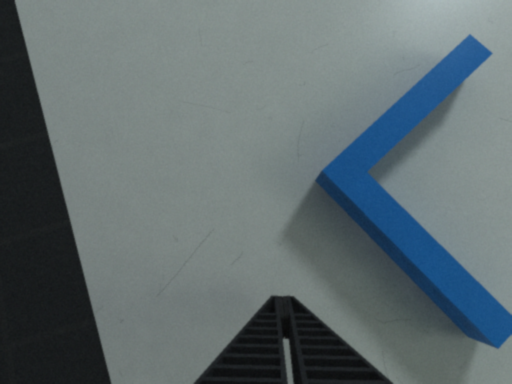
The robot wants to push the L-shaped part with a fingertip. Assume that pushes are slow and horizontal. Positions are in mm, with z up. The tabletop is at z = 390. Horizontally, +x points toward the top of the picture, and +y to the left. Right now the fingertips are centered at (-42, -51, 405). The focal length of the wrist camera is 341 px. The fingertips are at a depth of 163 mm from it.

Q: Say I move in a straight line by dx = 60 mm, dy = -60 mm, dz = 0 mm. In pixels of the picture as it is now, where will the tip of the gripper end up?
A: (399, 183)

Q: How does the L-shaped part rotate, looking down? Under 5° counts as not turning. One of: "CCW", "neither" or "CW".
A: neither
